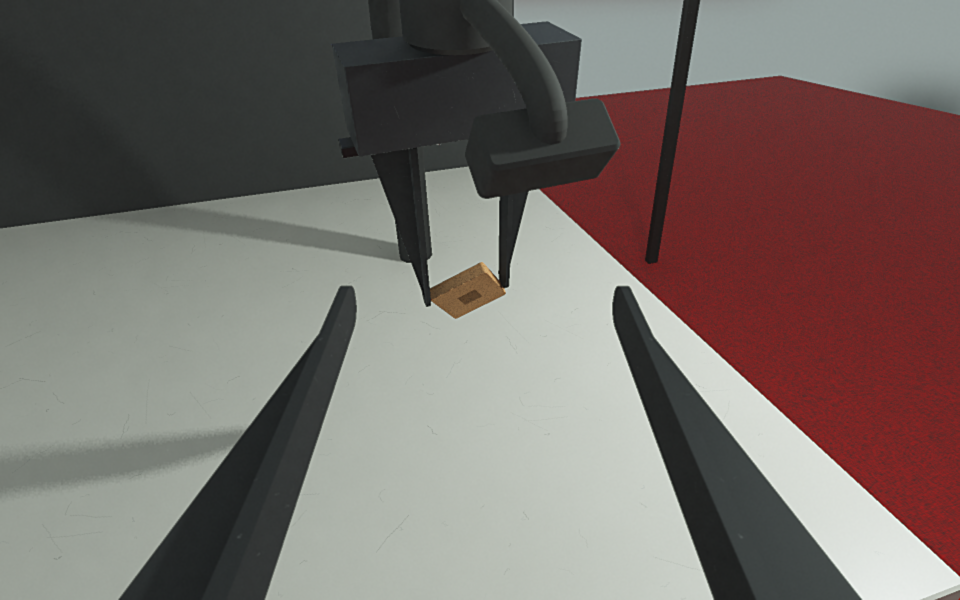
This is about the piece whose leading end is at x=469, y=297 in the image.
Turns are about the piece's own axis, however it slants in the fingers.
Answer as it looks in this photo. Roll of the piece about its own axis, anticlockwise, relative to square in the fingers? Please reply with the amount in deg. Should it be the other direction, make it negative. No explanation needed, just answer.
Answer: 29
